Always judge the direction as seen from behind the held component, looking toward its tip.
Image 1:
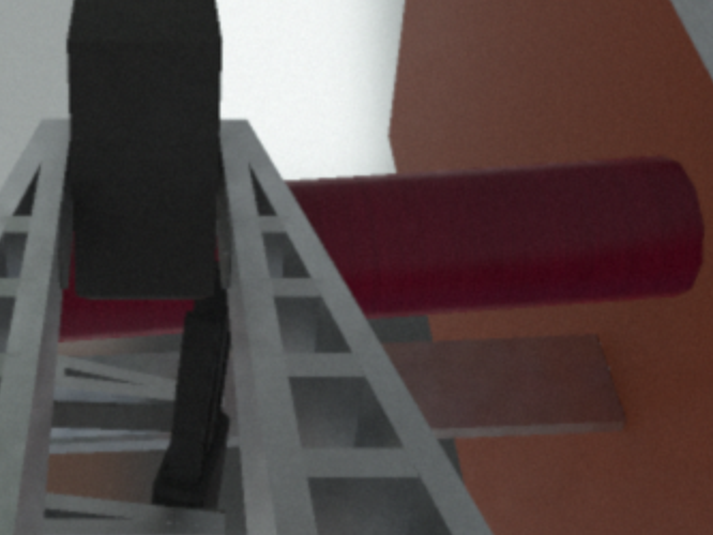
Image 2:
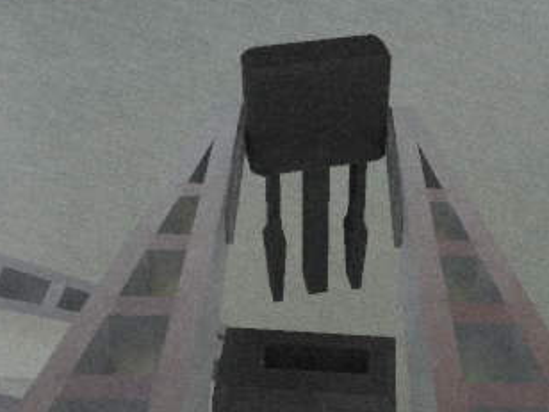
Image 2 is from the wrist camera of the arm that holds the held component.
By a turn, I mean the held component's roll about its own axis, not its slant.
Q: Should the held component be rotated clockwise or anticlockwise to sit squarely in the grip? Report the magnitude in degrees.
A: Clockwise, 13.2 degrees
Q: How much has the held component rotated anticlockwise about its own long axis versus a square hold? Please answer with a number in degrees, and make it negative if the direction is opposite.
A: 13.2
